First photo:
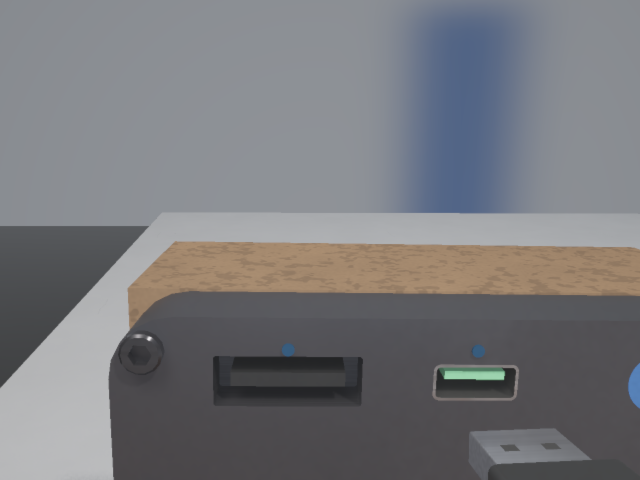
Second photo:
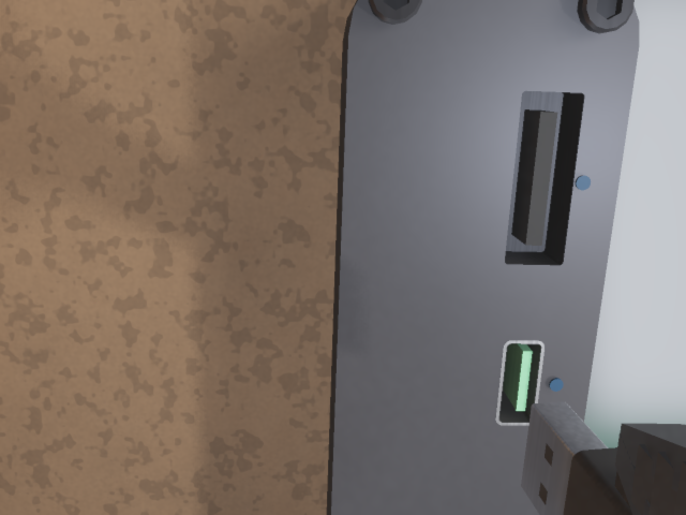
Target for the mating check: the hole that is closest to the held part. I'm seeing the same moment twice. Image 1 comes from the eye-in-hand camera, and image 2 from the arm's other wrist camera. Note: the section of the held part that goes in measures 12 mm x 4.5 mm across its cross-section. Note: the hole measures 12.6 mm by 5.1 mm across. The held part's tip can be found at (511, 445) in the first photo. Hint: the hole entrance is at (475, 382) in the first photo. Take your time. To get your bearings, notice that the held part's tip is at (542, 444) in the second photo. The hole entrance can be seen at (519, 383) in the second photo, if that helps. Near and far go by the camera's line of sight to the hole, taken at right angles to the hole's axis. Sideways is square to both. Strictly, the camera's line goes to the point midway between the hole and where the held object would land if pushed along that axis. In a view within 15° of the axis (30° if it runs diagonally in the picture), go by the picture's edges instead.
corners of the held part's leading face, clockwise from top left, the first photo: (468, 430), (555, 427), (554, 459), (468, 463)
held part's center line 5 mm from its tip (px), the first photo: (527, 461)
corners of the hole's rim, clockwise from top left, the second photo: (507, 343), (542, 343), (532, 422), (498, 422)
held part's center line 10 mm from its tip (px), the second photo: (583, 497)
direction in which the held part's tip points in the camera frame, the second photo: [-0.16, -0.31, 0.94]
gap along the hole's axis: 0.0153 m
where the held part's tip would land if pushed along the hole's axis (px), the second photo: (505, 387)
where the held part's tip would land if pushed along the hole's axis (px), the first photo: (479, 394)
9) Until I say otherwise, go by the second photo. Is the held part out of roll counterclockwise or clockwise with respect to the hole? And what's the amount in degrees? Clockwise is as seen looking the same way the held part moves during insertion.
0.9° counterclockwise
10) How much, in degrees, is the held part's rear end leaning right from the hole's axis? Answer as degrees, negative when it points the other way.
3.3
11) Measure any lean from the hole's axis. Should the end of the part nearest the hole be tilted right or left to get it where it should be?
right
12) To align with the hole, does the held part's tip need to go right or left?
right
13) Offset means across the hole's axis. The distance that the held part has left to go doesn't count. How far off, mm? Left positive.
2.0 mm
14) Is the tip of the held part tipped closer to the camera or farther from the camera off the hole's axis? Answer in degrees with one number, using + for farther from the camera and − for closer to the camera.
-6.1
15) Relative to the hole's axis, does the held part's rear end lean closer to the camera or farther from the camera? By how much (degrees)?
6.1° farther
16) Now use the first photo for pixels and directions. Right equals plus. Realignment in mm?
-0.7 mm
